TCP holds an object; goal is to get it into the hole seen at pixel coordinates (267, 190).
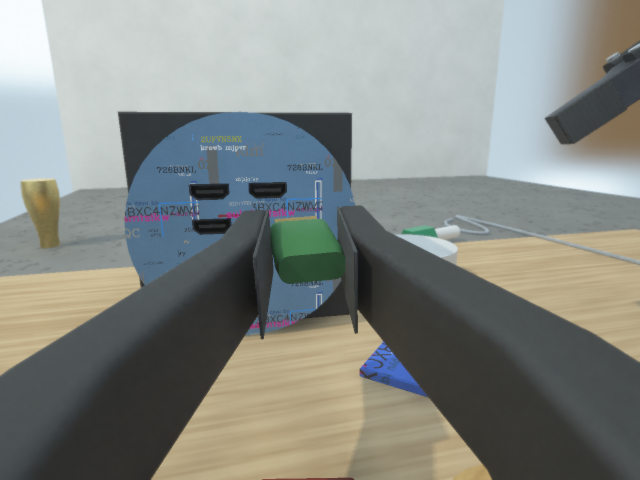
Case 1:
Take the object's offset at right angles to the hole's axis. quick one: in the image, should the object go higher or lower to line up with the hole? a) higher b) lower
a

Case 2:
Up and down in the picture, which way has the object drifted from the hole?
Down

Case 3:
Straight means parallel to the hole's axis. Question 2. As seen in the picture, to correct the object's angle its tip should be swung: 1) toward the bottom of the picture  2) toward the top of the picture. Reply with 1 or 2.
1

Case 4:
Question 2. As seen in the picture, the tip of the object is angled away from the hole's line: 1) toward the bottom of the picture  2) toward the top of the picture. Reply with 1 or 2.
2

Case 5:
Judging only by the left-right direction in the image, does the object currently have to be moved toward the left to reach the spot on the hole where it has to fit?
Yes

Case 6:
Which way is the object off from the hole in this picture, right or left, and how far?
Right, 7.0 mm
